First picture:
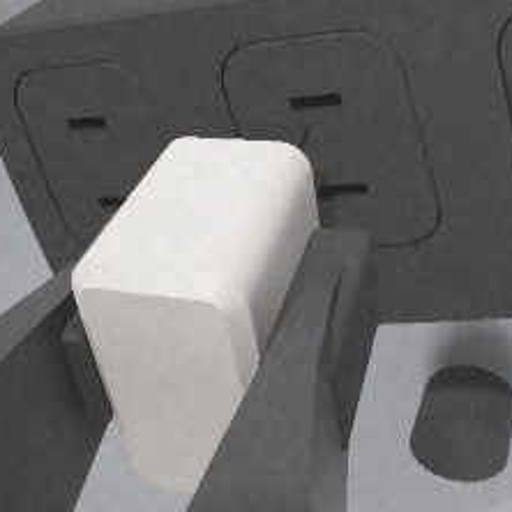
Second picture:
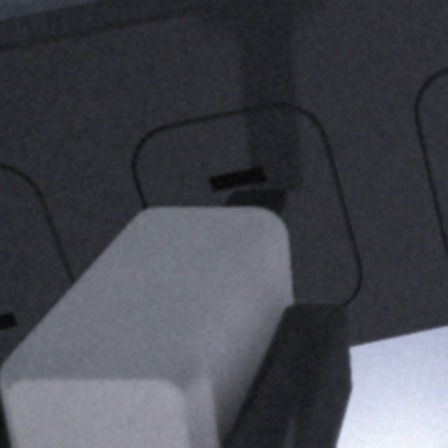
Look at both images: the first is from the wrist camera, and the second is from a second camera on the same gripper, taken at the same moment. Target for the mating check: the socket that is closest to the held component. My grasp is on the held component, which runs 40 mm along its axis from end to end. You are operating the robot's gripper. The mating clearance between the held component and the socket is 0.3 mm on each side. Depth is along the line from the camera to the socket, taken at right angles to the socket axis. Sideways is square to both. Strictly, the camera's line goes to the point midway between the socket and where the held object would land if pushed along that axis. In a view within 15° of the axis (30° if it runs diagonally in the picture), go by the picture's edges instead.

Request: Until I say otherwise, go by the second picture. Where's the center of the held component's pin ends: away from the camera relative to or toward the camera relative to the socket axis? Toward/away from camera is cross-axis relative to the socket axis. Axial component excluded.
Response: Toward
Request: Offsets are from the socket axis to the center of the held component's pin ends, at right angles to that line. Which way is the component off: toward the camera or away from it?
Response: Toward the camera, 1.7 mm.
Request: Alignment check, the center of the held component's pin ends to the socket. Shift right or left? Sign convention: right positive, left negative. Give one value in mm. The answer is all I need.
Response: -2.6
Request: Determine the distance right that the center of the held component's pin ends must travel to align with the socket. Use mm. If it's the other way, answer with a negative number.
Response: -2.6
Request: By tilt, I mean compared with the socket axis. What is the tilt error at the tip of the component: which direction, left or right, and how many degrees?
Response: Right, 5°
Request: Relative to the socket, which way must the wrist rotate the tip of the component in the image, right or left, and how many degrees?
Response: Left, 5 degrees
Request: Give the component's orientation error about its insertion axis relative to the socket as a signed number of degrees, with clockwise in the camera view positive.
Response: 10°
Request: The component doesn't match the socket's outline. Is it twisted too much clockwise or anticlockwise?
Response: clockwise
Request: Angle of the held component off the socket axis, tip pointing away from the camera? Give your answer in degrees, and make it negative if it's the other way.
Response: -3
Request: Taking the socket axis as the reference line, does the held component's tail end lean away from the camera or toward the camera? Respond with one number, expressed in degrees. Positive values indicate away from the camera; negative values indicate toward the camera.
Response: 3
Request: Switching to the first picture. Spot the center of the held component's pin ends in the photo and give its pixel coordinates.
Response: (291, 174)
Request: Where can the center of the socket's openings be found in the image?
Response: (329, 148)
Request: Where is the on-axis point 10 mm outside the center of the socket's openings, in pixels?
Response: (303, 190)
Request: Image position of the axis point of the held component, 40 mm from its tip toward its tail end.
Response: (179, 402)
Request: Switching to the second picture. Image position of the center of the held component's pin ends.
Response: (266, 241)
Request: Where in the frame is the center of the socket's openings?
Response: (250, 223)
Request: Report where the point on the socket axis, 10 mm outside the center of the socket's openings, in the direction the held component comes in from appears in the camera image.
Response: (233, 263)
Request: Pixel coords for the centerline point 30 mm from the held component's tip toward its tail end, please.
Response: (168, 415)
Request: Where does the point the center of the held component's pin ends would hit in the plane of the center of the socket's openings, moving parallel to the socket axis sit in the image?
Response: (274, 218)
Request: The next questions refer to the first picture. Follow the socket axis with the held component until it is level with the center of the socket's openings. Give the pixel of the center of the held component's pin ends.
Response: (307, 150)
